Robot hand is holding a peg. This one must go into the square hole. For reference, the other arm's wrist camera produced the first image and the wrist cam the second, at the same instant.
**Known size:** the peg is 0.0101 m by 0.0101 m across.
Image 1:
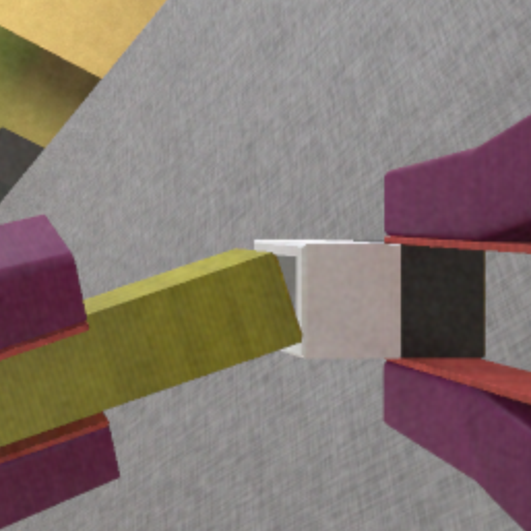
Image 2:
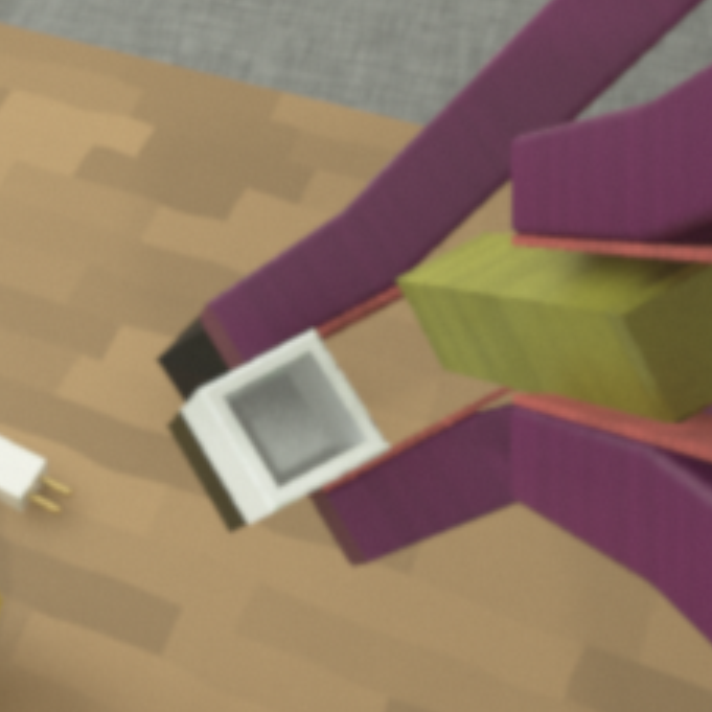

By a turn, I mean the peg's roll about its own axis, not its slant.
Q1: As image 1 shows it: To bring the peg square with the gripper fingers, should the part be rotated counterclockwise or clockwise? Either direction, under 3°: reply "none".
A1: clockwise
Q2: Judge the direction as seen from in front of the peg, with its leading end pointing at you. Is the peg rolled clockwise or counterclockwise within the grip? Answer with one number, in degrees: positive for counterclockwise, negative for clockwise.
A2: -28.0
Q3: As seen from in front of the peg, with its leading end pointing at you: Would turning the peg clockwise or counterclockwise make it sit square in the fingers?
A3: counterclockwise
